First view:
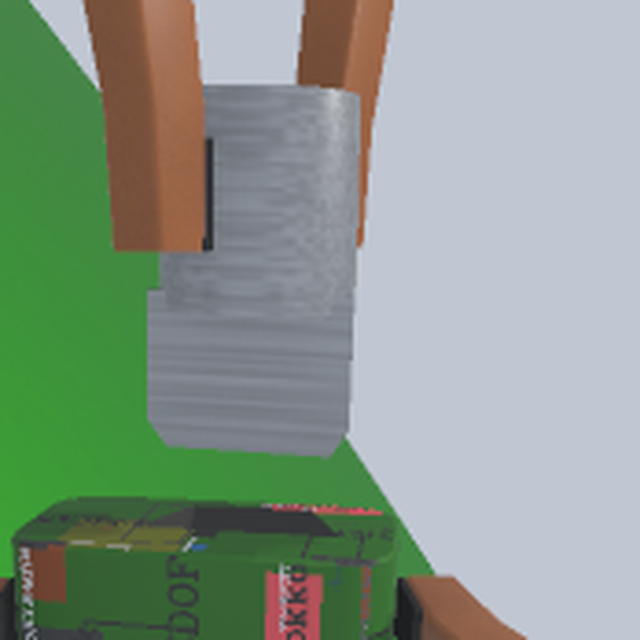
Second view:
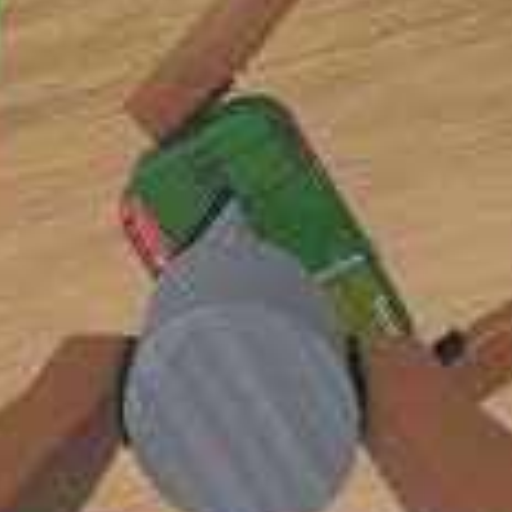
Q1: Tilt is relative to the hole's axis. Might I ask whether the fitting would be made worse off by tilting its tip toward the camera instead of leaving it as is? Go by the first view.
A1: No

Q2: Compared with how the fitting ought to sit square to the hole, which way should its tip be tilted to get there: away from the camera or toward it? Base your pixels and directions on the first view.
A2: Toward it

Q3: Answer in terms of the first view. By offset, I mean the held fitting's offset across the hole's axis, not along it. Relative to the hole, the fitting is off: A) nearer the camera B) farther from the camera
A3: A

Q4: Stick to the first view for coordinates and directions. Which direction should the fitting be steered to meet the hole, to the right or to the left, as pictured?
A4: It should be steered to the left.
